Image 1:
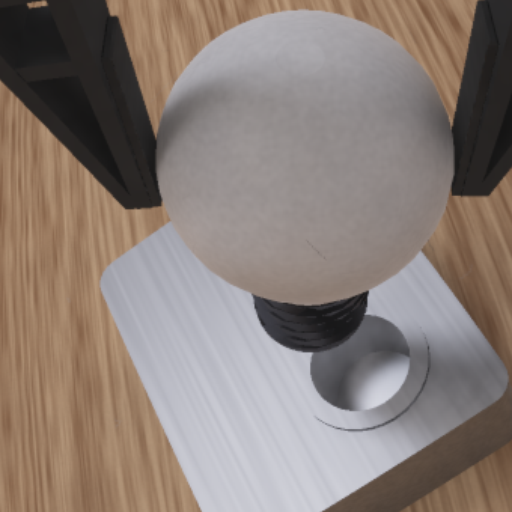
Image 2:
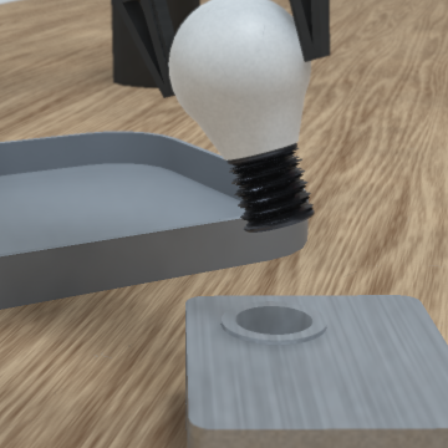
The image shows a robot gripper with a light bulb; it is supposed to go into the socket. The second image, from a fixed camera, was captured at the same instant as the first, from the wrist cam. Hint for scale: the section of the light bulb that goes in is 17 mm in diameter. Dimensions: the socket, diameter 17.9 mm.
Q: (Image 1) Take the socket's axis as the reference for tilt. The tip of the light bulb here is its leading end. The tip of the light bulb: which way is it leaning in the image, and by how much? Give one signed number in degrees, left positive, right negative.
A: 17°
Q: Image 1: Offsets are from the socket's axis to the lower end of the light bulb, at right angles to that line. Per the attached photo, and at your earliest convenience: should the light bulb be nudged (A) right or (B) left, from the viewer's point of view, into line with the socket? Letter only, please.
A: A
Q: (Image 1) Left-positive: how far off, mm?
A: 1 mm
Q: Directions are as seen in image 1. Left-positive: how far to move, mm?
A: -1 mm
